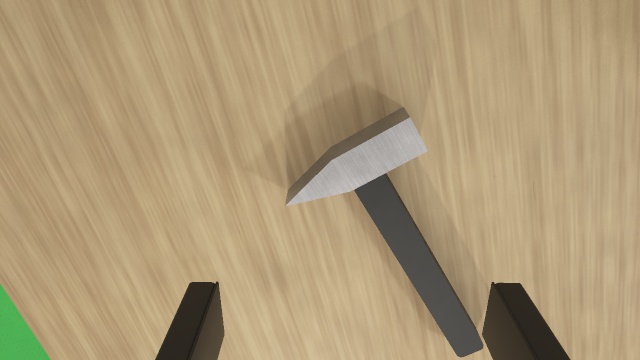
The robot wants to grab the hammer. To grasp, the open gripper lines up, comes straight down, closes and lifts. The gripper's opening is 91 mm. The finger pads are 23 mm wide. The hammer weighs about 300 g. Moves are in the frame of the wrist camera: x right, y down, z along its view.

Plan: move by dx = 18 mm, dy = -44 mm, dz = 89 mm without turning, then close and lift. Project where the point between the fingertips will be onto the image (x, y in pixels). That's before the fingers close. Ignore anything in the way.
[374, 181]

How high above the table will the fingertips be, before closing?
35 mm

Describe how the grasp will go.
The fingers miss it, and close on air.
